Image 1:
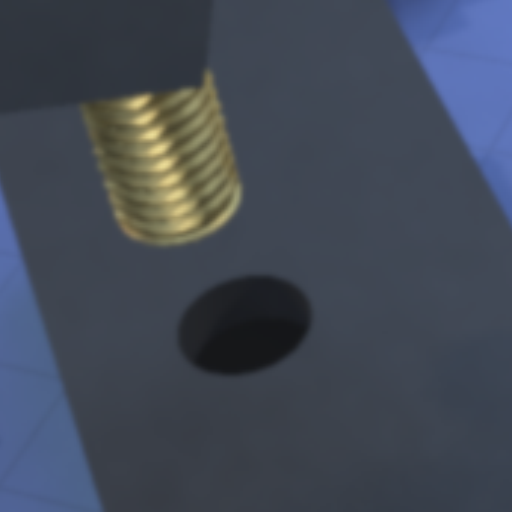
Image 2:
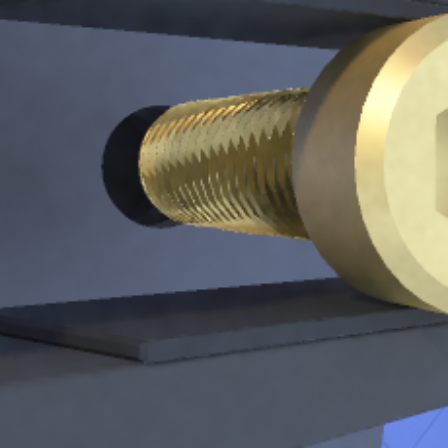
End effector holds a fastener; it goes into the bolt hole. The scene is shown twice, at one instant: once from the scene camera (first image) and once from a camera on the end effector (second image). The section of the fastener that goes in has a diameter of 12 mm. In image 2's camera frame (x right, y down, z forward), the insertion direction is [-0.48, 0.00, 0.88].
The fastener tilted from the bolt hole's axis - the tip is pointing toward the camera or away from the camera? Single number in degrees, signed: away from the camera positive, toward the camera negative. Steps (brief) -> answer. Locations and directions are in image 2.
If it were straight, the fastener would be seen about 20° from end-on
It's seen about 20° from end-on
Its rear end leans 20 - 20 = 0°
Final answer: 0
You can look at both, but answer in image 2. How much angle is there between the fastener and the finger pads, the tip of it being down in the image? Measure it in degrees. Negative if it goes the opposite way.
0
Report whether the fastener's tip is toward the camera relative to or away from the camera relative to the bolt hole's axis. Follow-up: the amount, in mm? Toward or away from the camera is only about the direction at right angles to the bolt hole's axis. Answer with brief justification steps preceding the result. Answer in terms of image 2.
Image 2: tip at x=195, y=163, bolt hole at x=161, y=166
Image 1: tip at x=180, y=204, bolt hole at x=244, y=324
Let g be the gap along the axis, d the offset away from image 2's camera, and s the offset downward in image 2
s ≈ -0.3 mm
In image 2 it looks 3.2 mm out along the axis: 0.33 g + 0.95 d = 3.2
In image 1 it looks 12.4 mm out along the axis: 0.71 g + 0.06 d - 0.7 s = 12.4
Solving: g = 17.4 mm, d = -2.7 mm
Final answer: Toward, 2.7 mm
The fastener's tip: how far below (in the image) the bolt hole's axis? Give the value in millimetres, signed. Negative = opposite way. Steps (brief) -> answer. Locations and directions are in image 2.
Tip at x=195, y=163, bolt hole at x=161, y=166
Gap along the axis ≈ 17.4 mm
Pushed straight in, it lands at x=138, y=163
Its miss has a component of 2.9 px up in the image
Scale that way ≈ 9.25 px/mm
Offset = 2.9 / 9.25 = 0.3 mm
Final answer: -0.3
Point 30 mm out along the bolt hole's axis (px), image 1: x=178, y=96
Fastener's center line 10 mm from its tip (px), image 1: x=156, y=125
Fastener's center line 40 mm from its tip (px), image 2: x=405, y=163
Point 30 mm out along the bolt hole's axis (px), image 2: x=274, y=167
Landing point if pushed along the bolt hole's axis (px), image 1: x=218, y=331
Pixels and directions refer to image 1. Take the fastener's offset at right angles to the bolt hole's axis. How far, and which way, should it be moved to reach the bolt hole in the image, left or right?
2.6 mm right
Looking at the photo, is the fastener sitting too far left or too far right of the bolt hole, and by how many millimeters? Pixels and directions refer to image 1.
Too far left, 2.6 mm
